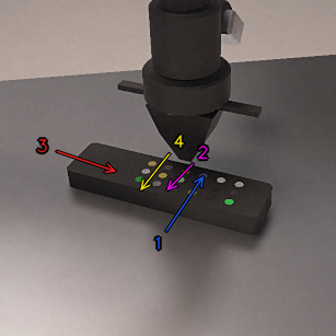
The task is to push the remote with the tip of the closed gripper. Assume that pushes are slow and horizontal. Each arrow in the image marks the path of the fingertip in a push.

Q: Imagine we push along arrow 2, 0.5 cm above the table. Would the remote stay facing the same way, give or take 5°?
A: Yes
